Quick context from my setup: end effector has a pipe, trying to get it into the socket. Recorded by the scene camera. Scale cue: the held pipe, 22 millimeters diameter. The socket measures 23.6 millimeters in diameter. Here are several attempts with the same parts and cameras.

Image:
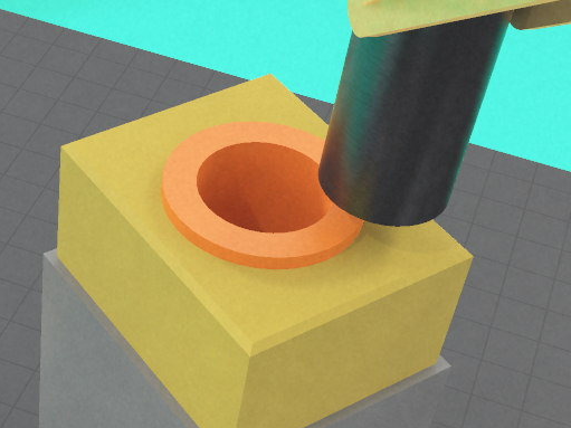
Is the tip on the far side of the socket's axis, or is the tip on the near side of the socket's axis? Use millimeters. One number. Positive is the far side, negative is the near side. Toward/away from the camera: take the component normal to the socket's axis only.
-0.8
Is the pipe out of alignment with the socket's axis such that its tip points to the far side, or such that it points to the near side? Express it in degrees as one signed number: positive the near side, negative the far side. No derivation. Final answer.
+2
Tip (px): [383, 182]
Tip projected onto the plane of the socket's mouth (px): [375, 212]

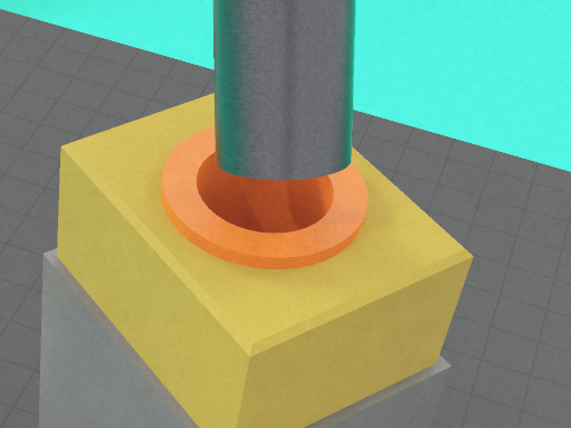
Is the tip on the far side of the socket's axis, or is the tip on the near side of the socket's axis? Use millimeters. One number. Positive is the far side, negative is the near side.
-5.2
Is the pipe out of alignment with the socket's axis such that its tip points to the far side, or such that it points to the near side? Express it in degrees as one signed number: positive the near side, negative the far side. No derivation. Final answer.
+22
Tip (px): [282, 159]
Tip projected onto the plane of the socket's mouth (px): [273, 208]
